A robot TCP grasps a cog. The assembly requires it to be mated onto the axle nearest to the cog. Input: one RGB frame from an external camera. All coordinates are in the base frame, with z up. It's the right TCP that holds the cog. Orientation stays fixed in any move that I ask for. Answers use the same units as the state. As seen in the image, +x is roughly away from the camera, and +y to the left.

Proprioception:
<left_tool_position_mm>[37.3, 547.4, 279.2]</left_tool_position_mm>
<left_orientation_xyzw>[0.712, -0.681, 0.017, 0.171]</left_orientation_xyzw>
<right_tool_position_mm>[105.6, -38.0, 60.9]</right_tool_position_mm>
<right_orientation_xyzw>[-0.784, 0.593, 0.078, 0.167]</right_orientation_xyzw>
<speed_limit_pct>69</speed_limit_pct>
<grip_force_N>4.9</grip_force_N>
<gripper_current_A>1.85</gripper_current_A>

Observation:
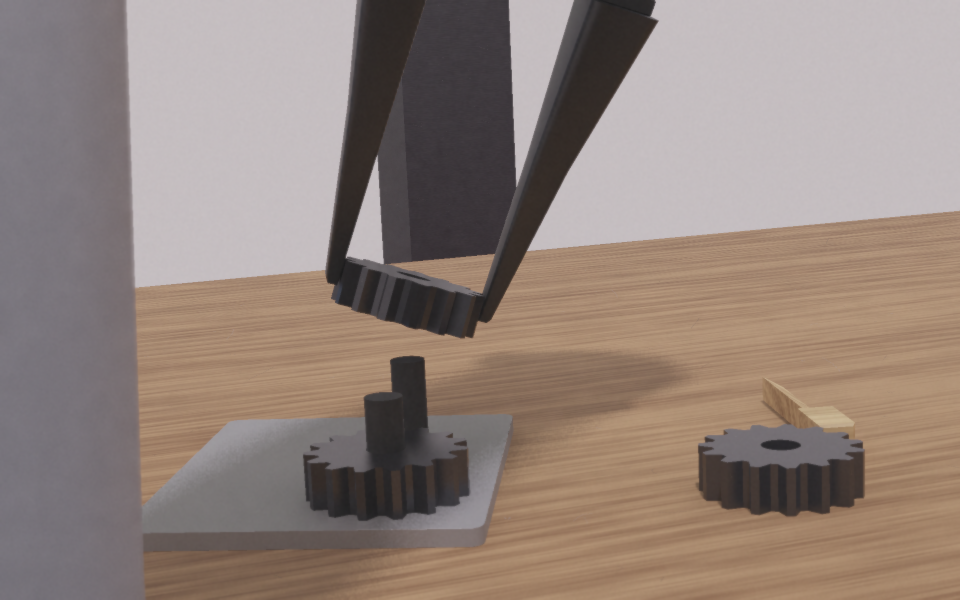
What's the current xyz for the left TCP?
[37.3, 547.4, 279.2]
